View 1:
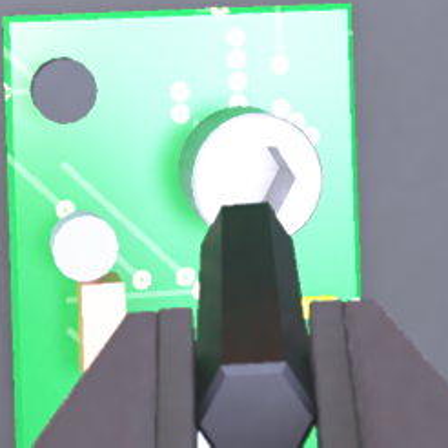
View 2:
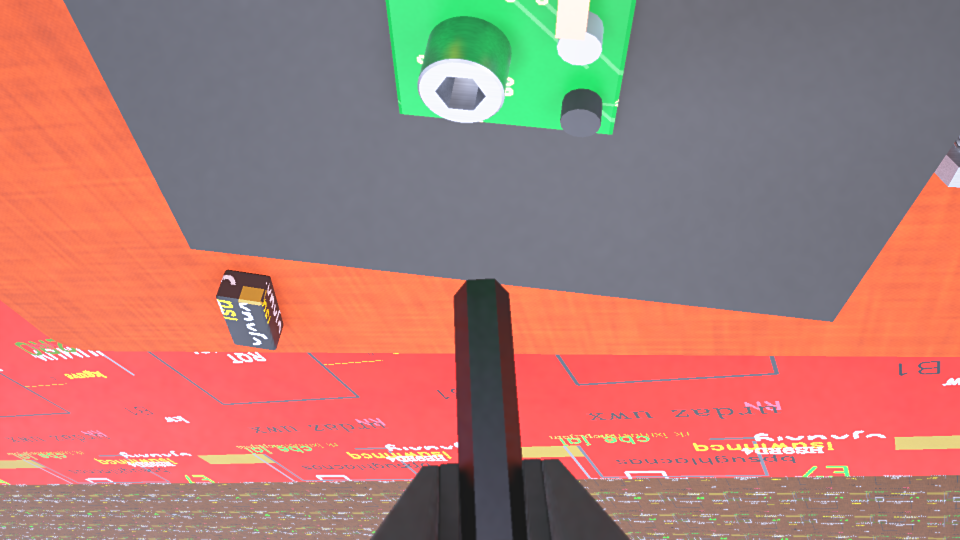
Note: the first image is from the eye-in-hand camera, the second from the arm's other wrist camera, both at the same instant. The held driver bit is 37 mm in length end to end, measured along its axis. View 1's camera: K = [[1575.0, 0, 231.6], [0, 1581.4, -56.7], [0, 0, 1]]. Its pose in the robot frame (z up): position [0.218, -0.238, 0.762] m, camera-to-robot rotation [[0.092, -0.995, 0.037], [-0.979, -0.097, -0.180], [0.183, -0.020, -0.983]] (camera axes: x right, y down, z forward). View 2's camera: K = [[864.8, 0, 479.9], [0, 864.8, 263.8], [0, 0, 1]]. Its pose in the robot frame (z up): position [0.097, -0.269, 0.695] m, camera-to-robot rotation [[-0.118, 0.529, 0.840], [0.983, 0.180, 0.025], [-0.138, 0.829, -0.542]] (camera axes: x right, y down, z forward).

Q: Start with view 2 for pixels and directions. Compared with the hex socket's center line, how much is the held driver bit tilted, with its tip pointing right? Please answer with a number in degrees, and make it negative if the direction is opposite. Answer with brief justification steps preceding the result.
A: Tip at (481, 292)
30 mm back along its center line: (492, 498)
If it were straight, that would be at (446, 507)
The difference has a component of 41.8 px right
At about 8.59 px/mm, that's 41.8 / 8.59 = 4.9 mm
Its tail end leans asin(4.9 / 30) = 9° that way, so its tip points left
So: -9
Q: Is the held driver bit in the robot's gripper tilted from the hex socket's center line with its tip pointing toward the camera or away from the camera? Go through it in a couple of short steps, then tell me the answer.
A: If it were straight, the held driver bit would be seen about 59° from end-on
It's seen about 52° from end-on
Its tail end leans 59 - 52 = 7° toward the camera, so its tip points away from the camera
So: Away
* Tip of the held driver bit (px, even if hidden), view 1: (246, 240)
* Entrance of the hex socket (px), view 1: (258, 180)
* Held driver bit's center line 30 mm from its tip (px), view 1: (254, 378)
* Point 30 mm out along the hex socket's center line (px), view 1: (327, 224)
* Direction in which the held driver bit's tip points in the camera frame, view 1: [-0.01, -0.10, 0.99]
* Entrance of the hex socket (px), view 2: (460, 93)
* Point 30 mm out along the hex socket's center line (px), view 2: (428, 247)
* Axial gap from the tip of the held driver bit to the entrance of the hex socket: 36.2 mm
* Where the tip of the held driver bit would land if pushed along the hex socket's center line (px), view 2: (512, 99)
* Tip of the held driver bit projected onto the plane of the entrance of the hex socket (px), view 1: (180, 183)
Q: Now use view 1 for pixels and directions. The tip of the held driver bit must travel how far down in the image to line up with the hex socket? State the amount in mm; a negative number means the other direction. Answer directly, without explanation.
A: -0.1
